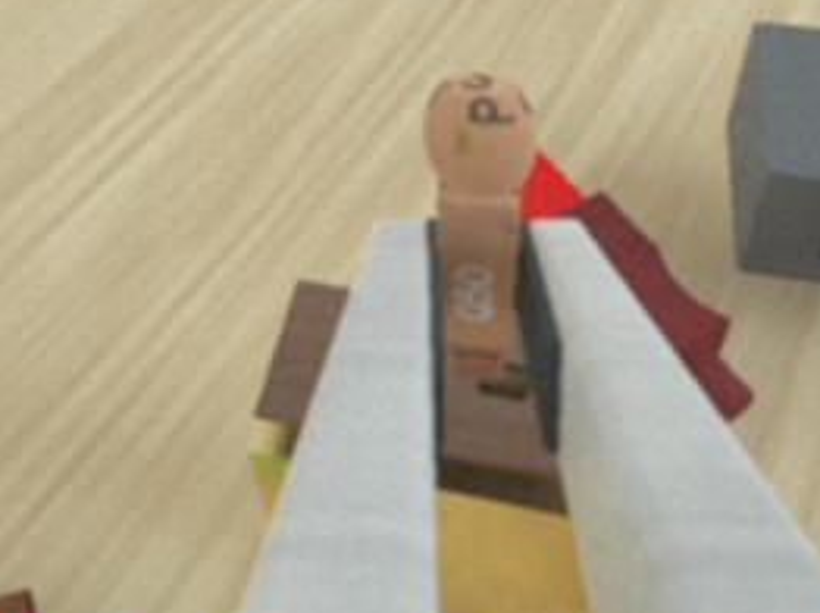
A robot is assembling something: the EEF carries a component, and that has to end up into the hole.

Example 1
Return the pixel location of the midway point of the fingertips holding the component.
(476, 261)
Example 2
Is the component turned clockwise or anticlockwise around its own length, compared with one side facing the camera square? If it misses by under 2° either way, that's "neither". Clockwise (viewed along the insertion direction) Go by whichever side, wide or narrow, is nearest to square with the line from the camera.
clockwise
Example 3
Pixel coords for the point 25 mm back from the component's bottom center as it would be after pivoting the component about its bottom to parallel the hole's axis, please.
(483, 260)
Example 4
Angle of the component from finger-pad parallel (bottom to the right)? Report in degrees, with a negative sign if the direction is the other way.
2.0
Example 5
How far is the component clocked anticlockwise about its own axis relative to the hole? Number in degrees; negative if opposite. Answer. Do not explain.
2.0
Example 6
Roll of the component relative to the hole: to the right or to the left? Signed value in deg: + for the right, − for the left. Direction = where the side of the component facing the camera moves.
2.0
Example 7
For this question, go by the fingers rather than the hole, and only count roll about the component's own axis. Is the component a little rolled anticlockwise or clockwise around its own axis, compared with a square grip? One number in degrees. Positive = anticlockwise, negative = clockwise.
-8.5
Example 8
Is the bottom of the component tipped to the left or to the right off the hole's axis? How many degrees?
1.4° right
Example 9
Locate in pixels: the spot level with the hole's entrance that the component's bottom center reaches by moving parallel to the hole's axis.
(475, 400)
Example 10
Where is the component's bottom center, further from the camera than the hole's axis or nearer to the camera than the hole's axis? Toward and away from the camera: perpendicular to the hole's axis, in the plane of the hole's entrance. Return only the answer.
nearer
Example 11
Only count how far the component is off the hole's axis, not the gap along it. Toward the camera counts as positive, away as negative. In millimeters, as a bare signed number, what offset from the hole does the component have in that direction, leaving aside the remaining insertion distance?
4.0
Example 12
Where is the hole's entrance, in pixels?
(504, 379)
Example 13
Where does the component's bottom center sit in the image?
(477, 365)
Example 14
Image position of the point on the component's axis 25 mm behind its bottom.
(478, 260)
